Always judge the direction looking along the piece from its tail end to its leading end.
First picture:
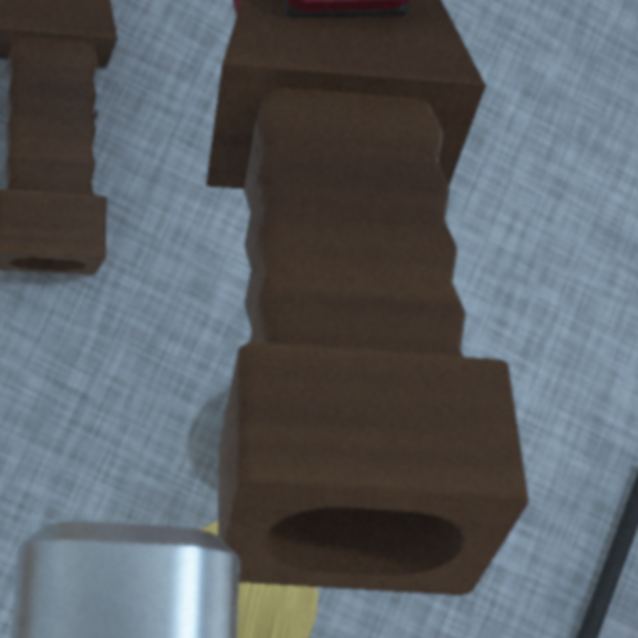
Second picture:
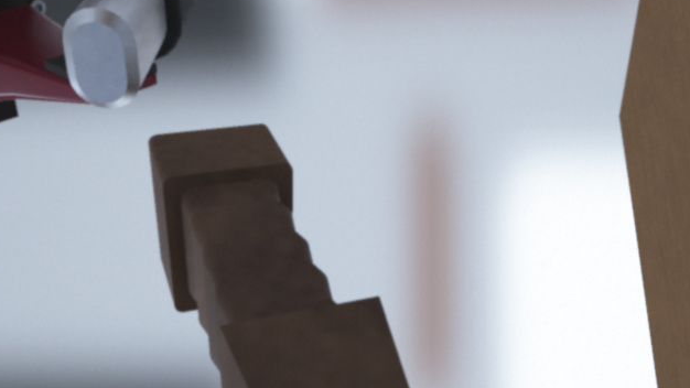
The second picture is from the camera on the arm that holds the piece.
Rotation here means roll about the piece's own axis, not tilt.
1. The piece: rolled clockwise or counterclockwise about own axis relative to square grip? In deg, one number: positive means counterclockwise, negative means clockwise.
0
